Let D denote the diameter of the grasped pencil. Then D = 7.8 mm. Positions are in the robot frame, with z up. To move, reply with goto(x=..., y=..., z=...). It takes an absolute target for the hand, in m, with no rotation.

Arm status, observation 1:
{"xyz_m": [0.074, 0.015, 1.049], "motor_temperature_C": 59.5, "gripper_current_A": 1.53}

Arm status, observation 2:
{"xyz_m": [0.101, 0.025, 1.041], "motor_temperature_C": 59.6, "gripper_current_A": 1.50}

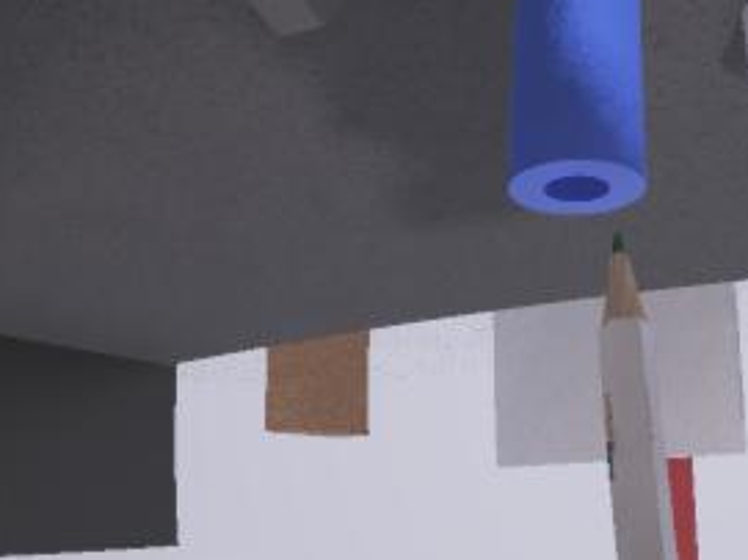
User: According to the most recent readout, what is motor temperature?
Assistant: 59.6 C
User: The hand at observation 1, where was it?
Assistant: [0.074, 0.015, 1.049]
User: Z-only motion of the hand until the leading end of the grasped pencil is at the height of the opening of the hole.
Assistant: goto(x=0.101, y=0.025, z=1.036)
